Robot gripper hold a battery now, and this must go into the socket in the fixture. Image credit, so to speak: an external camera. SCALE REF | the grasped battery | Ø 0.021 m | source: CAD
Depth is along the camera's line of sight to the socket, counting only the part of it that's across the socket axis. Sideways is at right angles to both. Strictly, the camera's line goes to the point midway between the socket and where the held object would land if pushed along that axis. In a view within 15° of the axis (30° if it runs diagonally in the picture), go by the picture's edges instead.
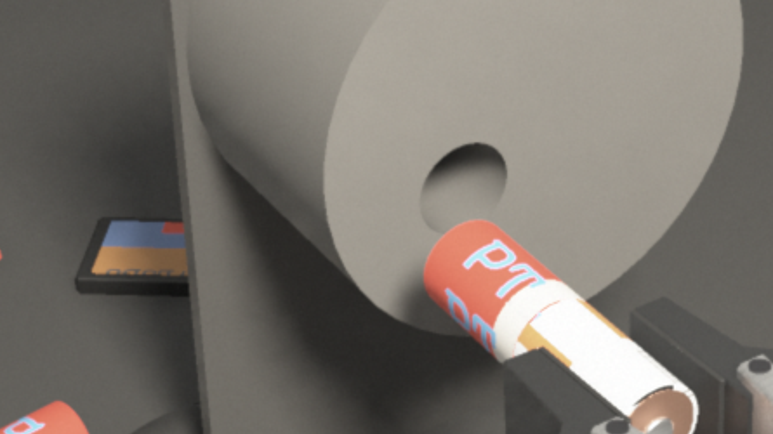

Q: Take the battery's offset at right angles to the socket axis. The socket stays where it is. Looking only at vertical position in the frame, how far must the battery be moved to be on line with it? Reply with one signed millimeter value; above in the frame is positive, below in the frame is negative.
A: +12.3 mm
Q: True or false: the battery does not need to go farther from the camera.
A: False
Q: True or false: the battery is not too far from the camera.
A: True
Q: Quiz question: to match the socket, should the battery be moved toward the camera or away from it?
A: Away from it
